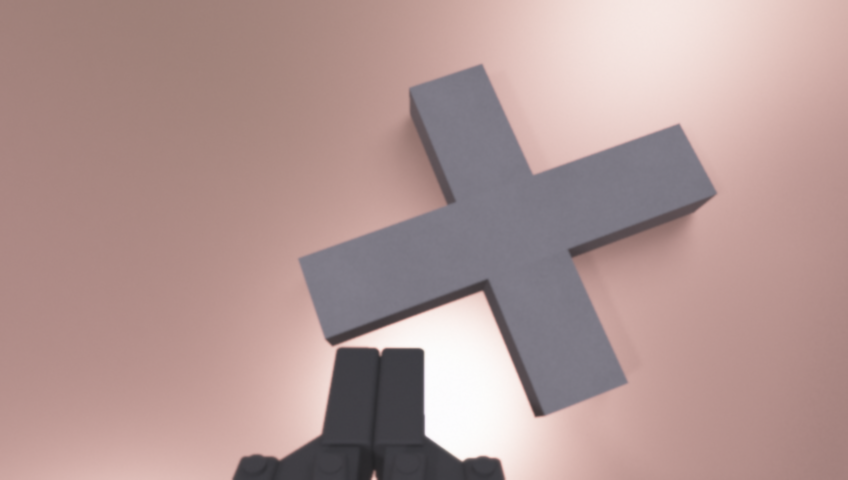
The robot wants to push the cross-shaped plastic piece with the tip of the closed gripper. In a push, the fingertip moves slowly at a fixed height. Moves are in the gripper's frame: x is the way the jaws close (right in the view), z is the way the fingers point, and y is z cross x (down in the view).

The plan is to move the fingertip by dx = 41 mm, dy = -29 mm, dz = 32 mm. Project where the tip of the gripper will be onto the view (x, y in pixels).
(533, 206)

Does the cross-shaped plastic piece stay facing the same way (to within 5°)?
Yes.
